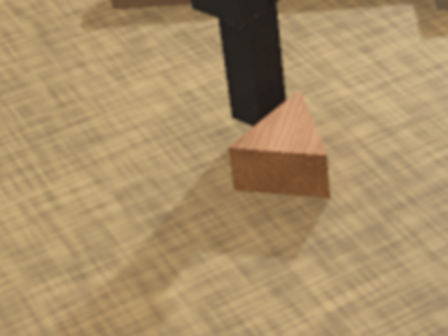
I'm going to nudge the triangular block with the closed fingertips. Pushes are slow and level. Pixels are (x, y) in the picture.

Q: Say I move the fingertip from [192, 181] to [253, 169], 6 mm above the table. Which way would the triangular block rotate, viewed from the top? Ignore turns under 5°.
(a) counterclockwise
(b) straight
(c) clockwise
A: a
